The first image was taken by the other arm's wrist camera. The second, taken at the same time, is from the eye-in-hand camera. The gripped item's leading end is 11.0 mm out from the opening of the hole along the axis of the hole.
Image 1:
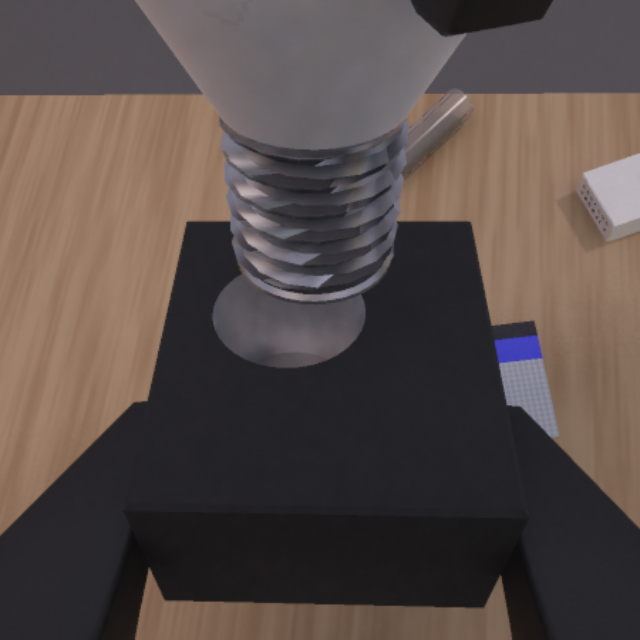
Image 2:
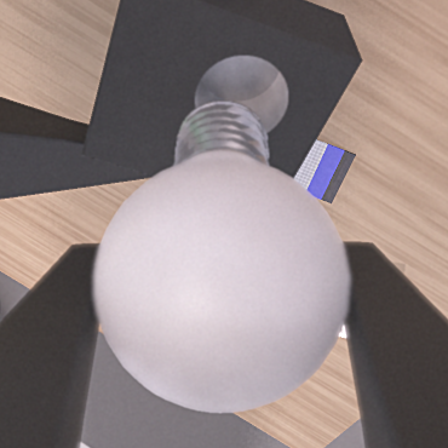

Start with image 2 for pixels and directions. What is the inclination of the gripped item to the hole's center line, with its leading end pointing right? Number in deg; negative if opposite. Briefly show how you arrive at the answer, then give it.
Leading end at [221, 138]
50 mm back along its center line: [218, 353]
If it were straight, that would be at [224, 353]
The difference has a component of 5.1 px left
At about 7.94 px/mm, that's 5.1 / 7.94 = 0.6 mm
Its back end leans asin(0.6 / 50) = 1° that way, so its leading end points right
Answer: 1

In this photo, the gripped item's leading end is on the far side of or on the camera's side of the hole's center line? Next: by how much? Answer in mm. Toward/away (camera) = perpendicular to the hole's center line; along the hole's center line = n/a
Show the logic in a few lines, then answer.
Image 2: leading end at [221, 138], hole at [241, 100]
Image 1: leading end at [314, 253], hole at [289, 311]
Let g be the gap along the axis, d the offset away from image 2's camera, and s the offset to the right in image 2
s ≈ -4.0 mm
In image 2 it looks 6.6 mm out along the axis: 0.48 g + 0.88 d + 0.03 s = 6.6
In image 1 it looks 5.8 mm out along the axis: 0.73 g + 0.23 d + 0.64 s = 5.8
Solving: g = 10.9 mm, d = 1.7 mm
Answer: far side, 1.7 mm
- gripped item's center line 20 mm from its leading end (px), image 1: [313, 57]
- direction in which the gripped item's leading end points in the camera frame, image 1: [0.02, 0.59, 0.80]
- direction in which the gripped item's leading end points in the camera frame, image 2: [0.06, -0.70, 0.71]
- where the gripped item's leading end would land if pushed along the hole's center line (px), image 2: [221, 109]
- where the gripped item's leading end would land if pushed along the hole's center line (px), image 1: [314, 328]
